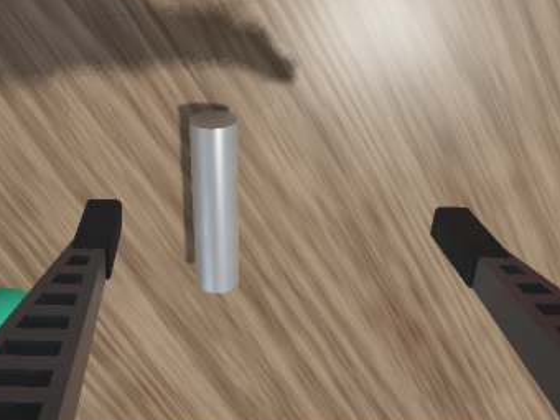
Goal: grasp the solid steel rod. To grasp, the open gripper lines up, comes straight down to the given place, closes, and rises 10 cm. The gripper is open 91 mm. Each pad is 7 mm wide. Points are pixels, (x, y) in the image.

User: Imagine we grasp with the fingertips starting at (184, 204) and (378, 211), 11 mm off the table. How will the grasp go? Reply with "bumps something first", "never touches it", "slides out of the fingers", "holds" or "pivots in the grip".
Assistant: holds
